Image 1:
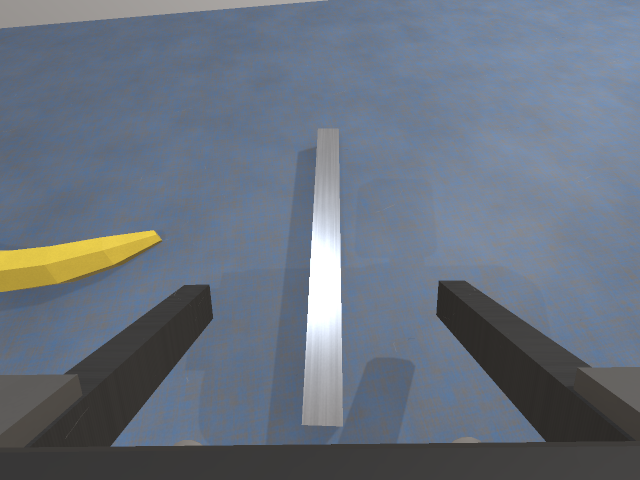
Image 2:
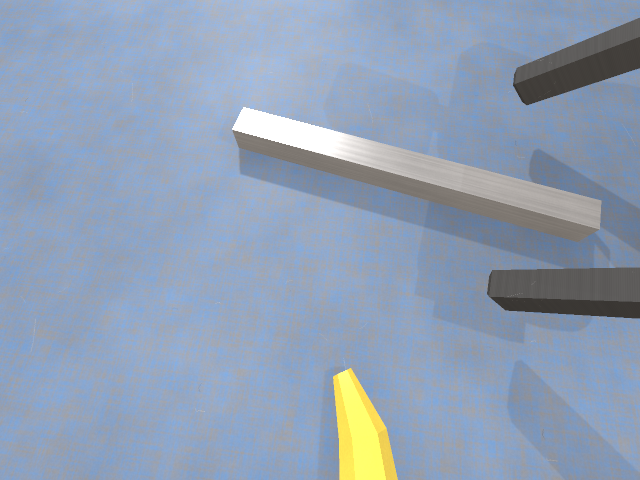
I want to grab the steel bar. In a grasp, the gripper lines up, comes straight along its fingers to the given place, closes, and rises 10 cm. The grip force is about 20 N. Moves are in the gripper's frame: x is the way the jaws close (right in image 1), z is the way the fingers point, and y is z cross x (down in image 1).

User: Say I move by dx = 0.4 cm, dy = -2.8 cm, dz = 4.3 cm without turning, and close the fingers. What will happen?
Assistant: It's held firmly, and lifts cleanly.

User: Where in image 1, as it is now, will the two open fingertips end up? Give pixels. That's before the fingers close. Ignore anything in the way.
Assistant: (241, 227) and (416, 224)
